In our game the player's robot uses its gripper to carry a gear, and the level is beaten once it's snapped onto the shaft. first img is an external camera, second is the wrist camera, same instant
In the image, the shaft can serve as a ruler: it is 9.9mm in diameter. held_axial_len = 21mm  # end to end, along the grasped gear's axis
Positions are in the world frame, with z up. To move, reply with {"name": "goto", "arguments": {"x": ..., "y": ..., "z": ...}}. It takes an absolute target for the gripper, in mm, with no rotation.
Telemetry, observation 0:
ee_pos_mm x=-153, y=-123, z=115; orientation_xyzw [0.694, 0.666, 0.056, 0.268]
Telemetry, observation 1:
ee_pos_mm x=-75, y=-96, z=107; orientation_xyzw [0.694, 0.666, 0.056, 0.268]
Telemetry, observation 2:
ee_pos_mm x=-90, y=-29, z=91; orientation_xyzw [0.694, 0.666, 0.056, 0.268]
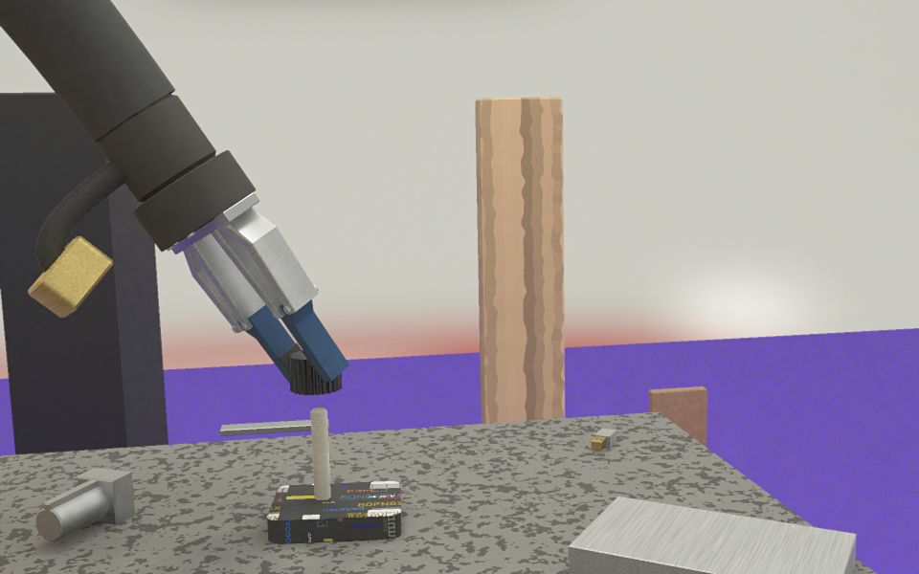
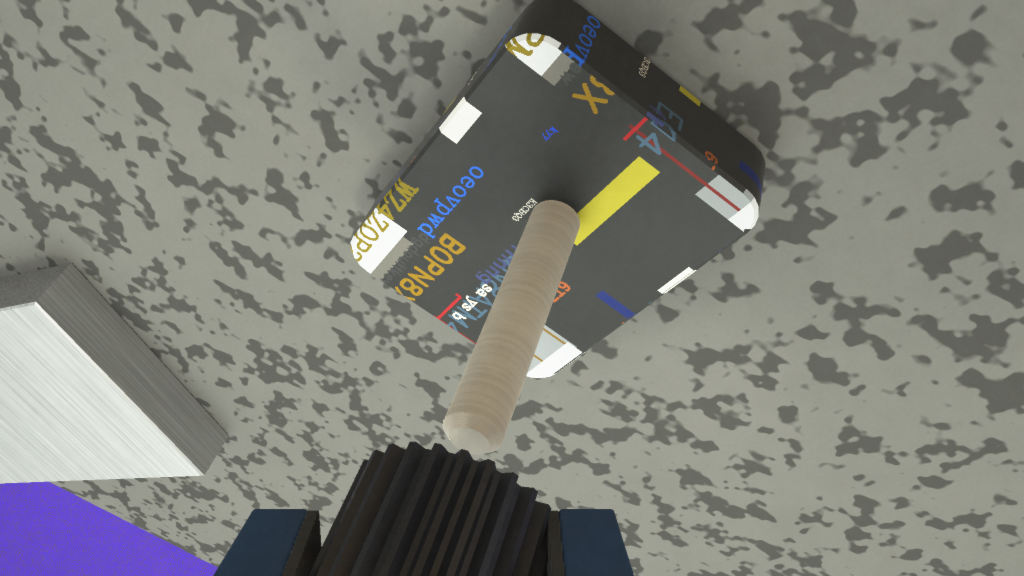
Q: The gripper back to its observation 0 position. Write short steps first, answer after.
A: Now at x=-90, y=-29, z=91
Move by x=-63, y=-94, z=24
x: -90 - 63 = -153
y: -29 - 94 = -123
z: 91 + 24 = 115
Final answer: {"name": "goto", "arguments": {"x": -153, "y": -123, "z": 115}}

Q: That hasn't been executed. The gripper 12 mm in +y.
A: {"name": "goto", "arguments": {"x": -90, "y": -17, "z": 91}}
